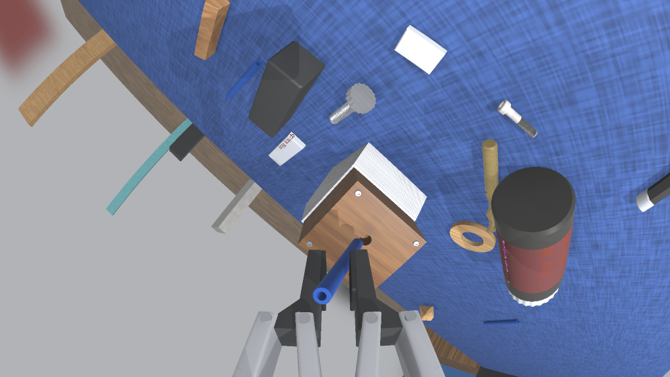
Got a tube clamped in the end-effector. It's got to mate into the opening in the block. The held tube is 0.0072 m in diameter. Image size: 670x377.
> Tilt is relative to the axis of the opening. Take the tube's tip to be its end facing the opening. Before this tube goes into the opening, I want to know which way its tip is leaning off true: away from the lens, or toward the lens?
Away from the lens
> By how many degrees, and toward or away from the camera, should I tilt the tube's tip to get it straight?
16 degrees, toward the camera.
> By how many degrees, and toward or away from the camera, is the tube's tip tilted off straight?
16 degrees, away from the camera.
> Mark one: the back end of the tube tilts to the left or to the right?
left
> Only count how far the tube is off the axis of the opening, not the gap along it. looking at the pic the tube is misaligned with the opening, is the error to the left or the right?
to the left
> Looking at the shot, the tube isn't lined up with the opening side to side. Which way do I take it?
Right
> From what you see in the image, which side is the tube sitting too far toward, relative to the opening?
The left
